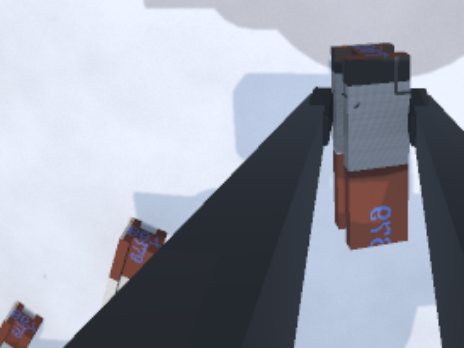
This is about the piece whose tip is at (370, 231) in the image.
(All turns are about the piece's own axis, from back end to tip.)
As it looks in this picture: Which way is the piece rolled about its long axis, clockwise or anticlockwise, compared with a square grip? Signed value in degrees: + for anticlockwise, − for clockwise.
18
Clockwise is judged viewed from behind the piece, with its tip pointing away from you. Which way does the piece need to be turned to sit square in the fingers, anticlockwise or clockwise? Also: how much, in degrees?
18° clockwise
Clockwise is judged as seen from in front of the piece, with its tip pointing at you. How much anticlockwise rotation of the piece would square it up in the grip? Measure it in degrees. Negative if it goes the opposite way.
18
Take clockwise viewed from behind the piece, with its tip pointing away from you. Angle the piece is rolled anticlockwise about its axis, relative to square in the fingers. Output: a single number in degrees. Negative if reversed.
18
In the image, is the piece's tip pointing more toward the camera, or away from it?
away
